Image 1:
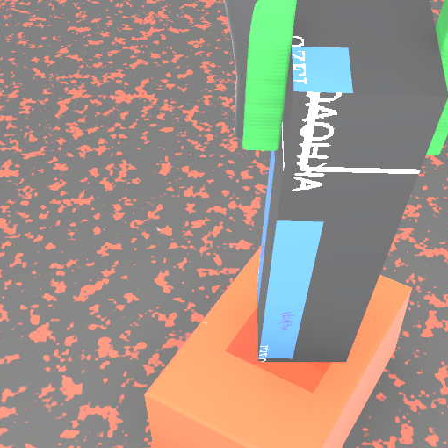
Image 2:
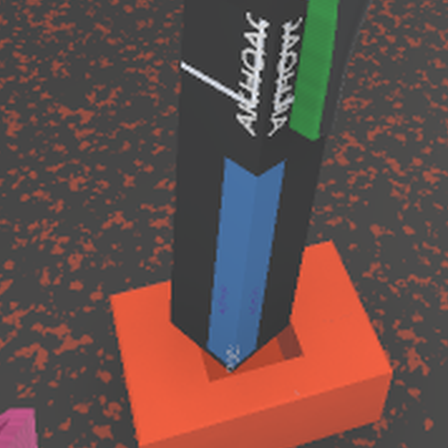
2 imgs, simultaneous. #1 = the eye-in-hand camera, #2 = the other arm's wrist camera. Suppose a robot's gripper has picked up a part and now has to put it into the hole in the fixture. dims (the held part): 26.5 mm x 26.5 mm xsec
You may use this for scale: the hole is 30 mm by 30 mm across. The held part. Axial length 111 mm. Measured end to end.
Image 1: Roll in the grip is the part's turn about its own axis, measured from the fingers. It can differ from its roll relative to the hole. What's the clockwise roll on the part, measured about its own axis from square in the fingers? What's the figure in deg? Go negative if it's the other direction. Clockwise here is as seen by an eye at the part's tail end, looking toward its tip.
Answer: 0
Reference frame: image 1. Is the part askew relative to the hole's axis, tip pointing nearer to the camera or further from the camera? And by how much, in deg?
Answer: 11° further
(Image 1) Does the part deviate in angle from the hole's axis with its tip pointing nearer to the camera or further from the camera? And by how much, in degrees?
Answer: 11° further
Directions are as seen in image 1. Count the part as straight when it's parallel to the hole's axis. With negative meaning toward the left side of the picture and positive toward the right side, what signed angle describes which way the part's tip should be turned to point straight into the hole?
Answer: +3°
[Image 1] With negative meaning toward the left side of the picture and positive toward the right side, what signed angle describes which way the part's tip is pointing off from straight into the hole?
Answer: -3°
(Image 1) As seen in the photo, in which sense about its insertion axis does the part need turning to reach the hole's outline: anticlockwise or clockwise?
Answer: clockwise
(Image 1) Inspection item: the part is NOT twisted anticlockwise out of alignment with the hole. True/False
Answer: False
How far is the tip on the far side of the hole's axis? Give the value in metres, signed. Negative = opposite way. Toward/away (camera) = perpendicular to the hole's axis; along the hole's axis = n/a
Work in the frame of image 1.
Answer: 0.004
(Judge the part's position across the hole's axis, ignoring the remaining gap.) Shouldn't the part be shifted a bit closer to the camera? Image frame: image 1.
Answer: Yes
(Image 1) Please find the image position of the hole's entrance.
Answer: [291, 336]
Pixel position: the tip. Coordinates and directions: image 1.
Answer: [300, 322]
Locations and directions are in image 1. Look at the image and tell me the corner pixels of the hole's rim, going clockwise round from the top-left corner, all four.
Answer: [272, 286], [355, 322], [313, 393], [224, 351]
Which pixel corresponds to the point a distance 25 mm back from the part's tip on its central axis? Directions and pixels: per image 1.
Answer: [309, 281]
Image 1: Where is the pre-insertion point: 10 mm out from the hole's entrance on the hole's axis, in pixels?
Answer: [293, 316]
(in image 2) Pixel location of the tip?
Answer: [230, 323]
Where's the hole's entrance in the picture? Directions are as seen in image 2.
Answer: [243, 327]
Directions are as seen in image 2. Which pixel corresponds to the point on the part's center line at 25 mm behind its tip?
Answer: [236, 266]
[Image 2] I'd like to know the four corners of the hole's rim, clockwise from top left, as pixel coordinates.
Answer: [186, 300], [274, 277], [304, 355], [209, 382]
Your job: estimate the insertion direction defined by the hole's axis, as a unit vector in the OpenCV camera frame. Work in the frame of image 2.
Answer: [-0.01, 0.68, 0.73]
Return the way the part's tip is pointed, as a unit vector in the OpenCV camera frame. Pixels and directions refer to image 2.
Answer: [-0.11, 0.78, 0.61]
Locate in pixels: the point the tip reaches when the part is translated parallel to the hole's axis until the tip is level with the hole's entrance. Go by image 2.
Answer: [230, 328]
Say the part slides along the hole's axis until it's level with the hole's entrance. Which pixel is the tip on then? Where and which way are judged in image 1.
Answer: [299, 328]
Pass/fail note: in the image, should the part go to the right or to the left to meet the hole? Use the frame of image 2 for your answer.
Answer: To the right
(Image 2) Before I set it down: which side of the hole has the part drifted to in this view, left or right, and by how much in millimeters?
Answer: Left, 4 millimeters
